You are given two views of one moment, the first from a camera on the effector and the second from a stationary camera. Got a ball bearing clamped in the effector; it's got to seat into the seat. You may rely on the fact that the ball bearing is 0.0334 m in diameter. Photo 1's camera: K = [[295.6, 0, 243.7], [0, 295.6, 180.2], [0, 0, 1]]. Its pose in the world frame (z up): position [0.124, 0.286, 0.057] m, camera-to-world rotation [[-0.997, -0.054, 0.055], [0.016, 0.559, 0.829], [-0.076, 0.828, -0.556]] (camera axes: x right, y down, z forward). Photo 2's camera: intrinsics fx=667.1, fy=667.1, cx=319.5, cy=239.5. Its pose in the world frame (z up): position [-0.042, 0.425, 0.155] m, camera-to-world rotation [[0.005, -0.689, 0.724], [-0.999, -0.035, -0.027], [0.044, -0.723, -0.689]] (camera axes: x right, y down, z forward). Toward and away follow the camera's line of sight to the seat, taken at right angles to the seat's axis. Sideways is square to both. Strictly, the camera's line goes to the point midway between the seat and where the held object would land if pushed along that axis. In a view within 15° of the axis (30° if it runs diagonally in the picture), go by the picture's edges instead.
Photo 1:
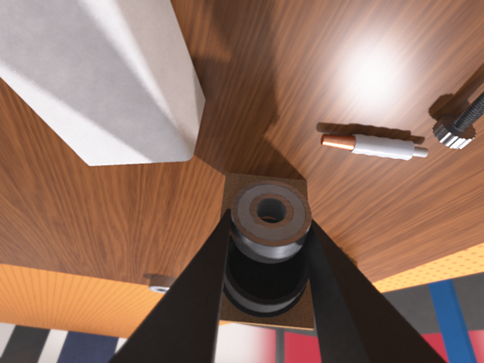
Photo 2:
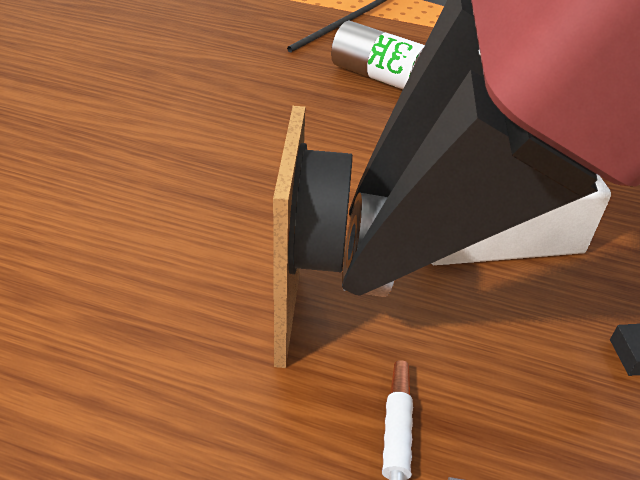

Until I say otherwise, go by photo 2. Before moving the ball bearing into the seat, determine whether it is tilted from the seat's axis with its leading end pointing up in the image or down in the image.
up
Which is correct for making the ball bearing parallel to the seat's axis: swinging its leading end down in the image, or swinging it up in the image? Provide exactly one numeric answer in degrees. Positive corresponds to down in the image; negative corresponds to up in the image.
+4
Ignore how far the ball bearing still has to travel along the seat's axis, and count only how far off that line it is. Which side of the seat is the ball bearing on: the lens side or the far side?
the far side
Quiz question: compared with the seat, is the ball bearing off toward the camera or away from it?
Away from it
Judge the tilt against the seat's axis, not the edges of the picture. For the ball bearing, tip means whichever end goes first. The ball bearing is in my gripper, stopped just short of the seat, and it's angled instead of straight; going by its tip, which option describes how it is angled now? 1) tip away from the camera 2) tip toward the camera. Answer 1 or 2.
2
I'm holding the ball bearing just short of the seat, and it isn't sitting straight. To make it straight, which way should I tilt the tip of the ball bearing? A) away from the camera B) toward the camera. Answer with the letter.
A
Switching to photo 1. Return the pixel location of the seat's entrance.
[267, 258]
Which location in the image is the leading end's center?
[267, 228]
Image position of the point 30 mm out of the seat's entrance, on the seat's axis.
[278, 229]
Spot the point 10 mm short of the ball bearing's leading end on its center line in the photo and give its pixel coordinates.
[270, 215]
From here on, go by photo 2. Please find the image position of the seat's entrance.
[347, 213]
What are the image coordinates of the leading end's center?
[351, 241]
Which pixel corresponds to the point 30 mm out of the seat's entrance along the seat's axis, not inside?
[440, 221]
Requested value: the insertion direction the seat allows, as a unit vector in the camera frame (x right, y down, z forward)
[-1.00, -0.09, 0.03]
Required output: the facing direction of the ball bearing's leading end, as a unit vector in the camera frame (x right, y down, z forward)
[-0.98, -0.16, -0.08]
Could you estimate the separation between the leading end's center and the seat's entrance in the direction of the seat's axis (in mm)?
2.3 mm
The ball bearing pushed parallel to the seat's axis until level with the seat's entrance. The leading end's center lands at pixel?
[344, 241]
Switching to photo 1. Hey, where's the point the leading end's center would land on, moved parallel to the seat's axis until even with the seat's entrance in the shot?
[267, 230]
